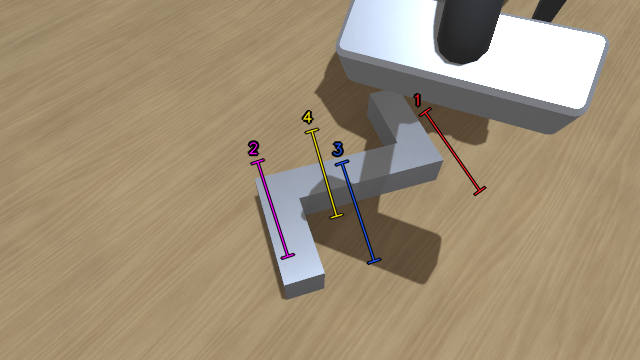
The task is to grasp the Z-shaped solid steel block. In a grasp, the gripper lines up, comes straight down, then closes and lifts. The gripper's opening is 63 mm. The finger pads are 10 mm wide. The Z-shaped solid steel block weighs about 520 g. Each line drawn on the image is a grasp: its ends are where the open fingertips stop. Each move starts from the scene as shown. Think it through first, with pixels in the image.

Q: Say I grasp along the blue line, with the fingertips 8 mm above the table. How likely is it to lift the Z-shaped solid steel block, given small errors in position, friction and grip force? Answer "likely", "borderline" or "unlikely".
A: Open fingertips: [341, 162] and [374, 261]
Way in: clear.
The fingers overlap it by 11 mm from their tips.
Width at the pads: 19 mm
Once gripped, the pads press on it head-on.
Weight: about 520 g
Center of mass: [349, 179], 1 mm horizontally from the middle of where it's gripped
The pads can hold that.
Answer: likely

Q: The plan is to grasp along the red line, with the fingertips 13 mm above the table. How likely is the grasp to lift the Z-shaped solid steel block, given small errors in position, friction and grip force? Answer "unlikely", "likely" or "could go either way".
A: Open fingertips: [425, 112] and [479, 190]
Way in: clear.
Between the pads: nothing. They close 6 mm to the side of it.
Answer: unlikely

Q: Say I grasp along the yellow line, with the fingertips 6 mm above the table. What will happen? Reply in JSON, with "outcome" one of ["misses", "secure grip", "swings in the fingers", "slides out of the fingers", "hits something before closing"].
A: Open fingertips: [311, 130] and [336, 216]
Way in: clear.
The fingers overlap it by 12 mm from their tips.
Width at the pads: 19 mm
Once gripped, the pads press on it head-on.
Weight: about 520 g
Center of mass: [349, 179], 12 mm horizontally from the middle of where it's gripped
The pads can hold that.
Answer: {"outcome": "secure grip"}
